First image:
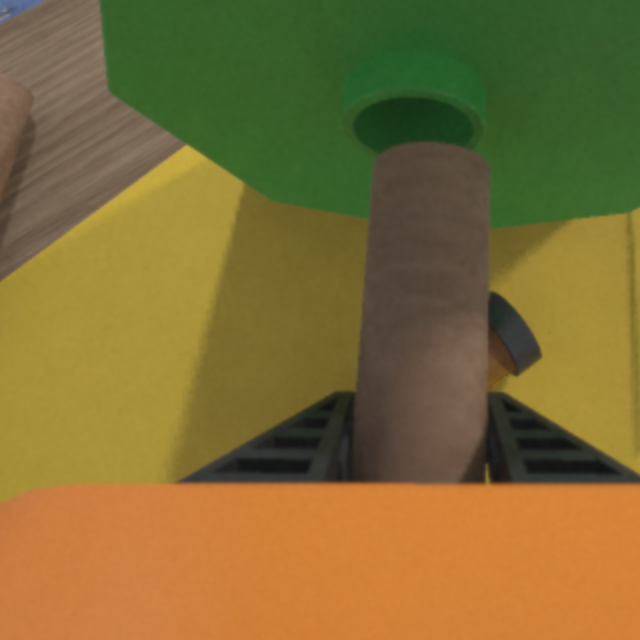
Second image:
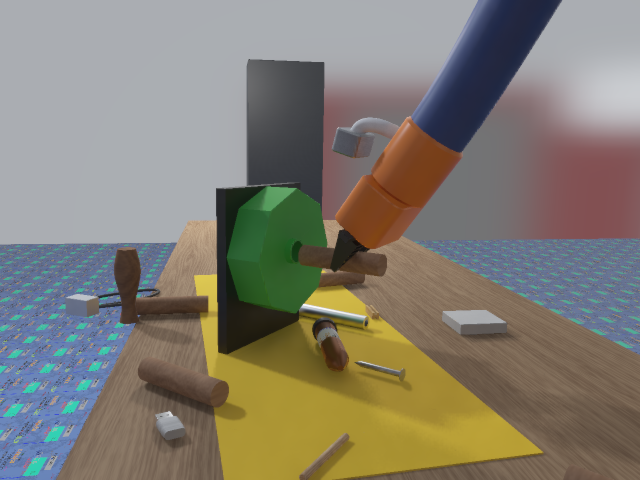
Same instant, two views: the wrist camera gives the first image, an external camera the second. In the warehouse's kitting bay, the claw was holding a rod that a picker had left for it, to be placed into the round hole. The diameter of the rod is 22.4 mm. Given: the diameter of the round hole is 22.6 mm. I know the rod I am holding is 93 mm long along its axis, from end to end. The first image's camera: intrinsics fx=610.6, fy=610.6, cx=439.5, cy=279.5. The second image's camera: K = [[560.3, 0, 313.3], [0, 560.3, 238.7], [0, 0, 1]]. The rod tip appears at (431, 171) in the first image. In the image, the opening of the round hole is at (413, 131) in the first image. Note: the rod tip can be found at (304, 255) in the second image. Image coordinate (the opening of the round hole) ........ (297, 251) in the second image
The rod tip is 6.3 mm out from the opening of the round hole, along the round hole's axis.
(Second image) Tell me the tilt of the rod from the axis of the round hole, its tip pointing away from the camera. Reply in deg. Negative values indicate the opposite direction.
1.3
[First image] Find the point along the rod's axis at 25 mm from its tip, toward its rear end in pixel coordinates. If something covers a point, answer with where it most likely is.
(425, 298)
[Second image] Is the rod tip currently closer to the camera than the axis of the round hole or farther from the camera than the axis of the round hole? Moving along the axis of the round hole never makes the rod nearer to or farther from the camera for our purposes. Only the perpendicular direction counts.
farther
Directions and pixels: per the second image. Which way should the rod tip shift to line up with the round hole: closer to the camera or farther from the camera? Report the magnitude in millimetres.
4.4 mm closer
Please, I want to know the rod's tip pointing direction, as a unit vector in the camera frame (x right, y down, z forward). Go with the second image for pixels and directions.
[-0.85, -0.10, 0.52]
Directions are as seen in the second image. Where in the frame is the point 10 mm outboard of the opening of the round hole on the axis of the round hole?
(305, 252)
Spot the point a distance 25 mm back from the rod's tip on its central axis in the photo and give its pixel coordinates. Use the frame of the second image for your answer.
(323, 257)
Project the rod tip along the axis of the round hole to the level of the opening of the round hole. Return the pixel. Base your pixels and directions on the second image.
(299, 254)
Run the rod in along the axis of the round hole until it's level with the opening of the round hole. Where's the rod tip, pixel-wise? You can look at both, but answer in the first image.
(432, 141)
